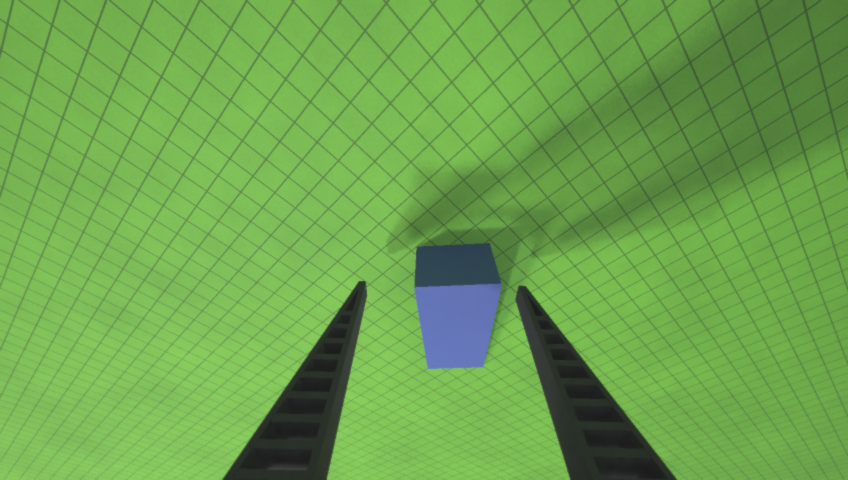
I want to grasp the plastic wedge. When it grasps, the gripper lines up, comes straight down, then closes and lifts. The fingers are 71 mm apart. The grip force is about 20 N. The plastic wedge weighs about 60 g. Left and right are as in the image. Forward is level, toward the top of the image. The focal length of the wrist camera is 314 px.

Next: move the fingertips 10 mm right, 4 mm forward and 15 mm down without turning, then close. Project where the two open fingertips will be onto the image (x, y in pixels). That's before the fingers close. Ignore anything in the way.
[391, 261] and [531, 266]

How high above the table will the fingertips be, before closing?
9 mm

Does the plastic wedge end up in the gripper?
Yes
